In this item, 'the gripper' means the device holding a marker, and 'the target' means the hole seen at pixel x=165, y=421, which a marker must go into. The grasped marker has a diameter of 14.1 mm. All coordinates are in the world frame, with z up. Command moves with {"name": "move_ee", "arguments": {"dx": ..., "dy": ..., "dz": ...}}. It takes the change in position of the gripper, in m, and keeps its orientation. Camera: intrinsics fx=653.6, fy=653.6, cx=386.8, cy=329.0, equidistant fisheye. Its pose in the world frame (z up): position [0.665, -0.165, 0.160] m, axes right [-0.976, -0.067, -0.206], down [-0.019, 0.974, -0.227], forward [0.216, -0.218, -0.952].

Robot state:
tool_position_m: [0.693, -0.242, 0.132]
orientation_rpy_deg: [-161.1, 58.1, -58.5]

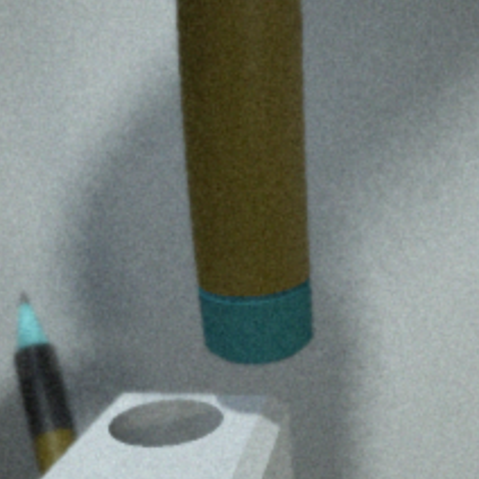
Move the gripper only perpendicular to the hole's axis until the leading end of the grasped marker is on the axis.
{"name": "move_ee", "arguments": {"dx": 0.010, "dy": 0.004, "dz": 0.008}}
